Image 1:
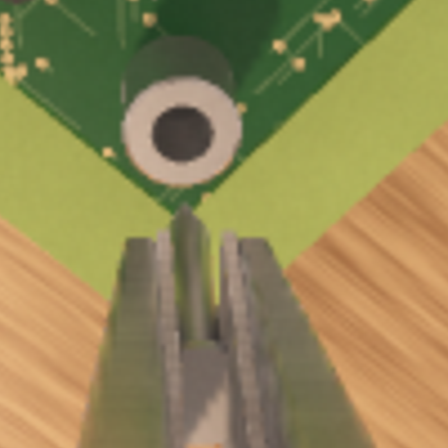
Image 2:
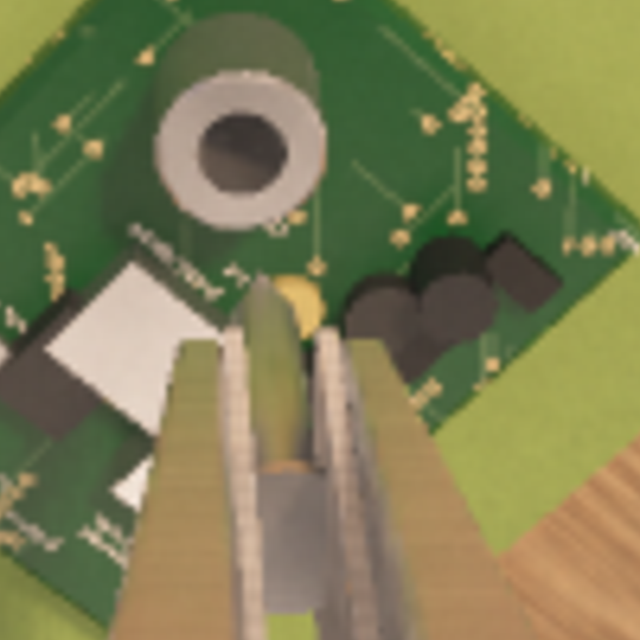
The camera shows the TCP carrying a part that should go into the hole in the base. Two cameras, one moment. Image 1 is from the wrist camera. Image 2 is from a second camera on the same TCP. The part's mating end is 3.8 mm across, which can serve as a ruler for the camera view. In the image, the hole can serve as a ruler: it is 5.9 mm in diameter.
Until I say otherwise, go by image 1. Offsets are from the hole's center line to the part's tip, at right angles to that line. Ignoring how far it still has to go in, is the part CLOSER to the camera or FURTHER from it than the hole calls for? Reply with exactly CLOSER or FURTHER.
CLOSER
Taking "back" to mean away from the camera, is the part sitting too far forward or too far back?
too far forward
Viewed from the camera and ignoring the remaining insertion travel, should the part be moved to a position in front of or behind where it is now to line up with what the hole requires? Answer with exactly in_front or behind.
behind
